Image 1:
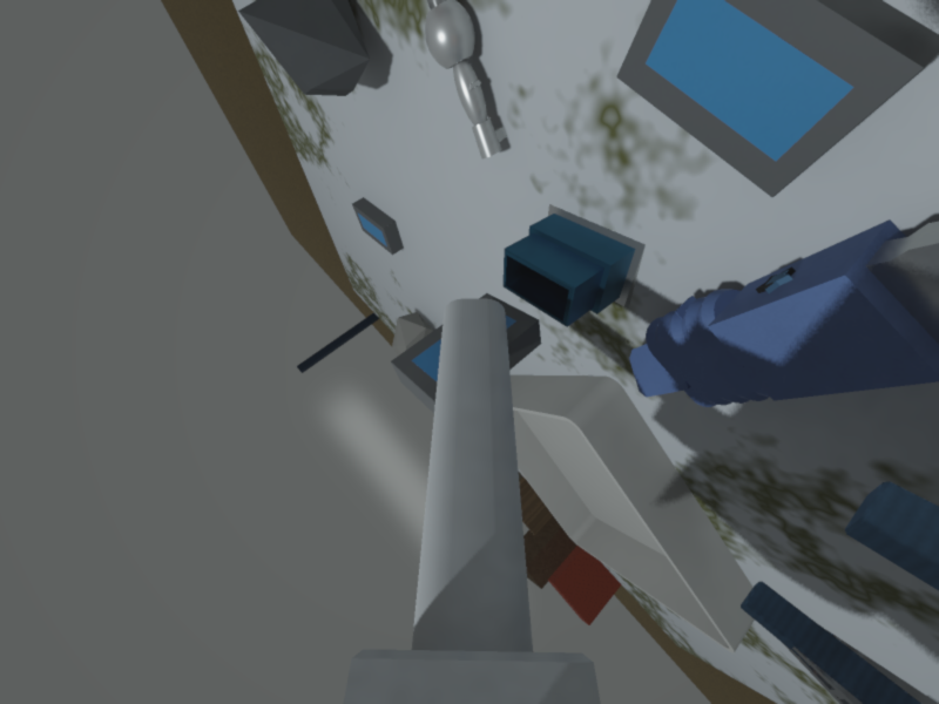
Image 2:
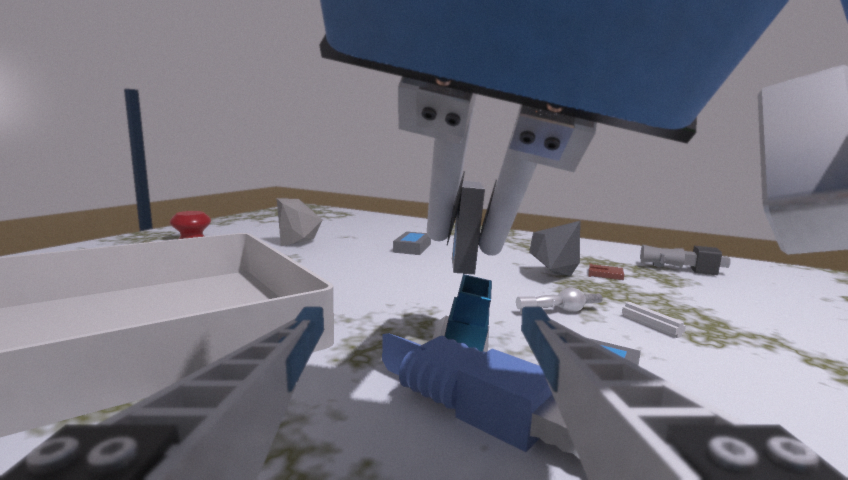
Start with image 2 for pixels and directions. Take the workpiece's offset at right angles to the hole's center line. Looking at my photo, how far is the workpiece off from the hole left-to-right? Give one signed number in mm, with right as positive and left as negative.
-9.2 mm

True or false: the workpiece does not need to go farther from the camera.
True

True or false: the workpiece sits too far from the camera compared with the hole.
True

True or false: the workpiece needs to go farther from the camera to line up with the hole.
False

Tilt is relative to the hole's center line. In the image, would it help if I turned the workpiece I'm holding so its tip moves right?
No

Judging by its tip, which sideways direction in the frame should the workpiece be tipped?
Left

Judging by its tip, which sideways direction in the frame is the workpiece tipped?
Right
